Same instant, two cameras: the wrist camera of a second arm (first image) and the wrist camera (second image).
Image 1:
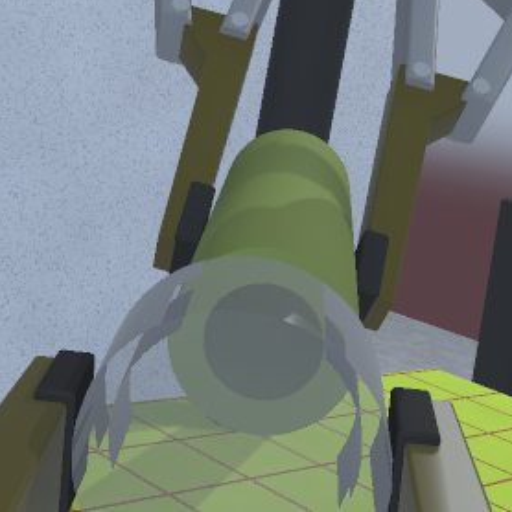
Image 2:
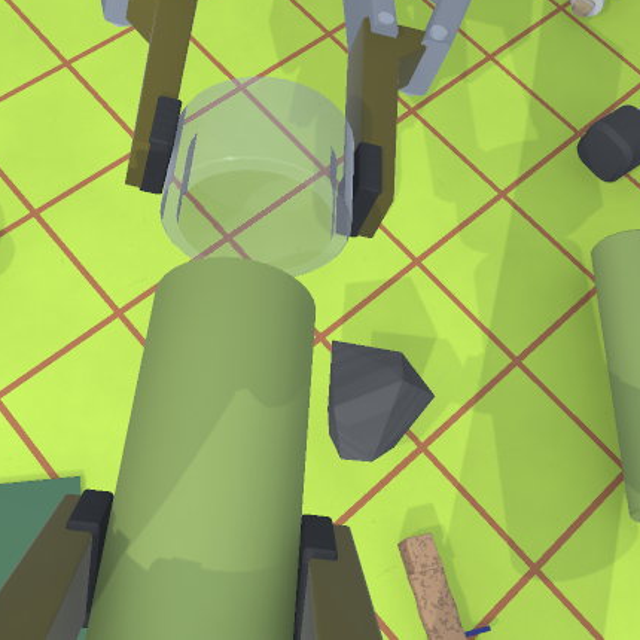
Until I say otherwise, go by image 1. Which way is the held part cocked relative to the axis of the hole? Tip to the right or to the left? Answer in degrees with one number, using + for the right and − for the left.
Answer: -1
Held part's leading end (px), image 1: (263, 342)
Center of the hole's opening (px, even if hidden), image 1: (242, 390)
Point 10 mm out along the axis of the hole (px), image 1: (246, 365)
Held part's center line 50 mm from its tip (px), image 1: (276, 259)
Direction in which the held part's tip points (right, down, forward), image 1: [-0.09, 0.08, -0.99]
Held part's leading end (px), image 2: (234, 306)
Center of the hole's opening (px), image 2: (254, 224)
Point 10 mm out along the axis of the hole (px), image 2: (250, 259)
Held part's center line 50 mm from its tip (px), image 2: (203, 537)
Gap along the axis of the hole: 22.8 mm
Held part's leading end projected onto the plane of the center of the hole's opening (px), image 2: (245, 223)
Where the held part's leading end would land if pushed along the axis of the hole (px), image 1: (256, 395)

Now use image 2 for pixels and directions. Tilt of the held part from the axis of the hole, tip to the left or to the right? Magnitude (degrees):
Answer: Right, 1°

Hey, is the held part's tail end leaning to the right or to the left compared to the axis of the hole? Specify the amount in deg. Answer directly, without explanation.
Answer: Left, 1°
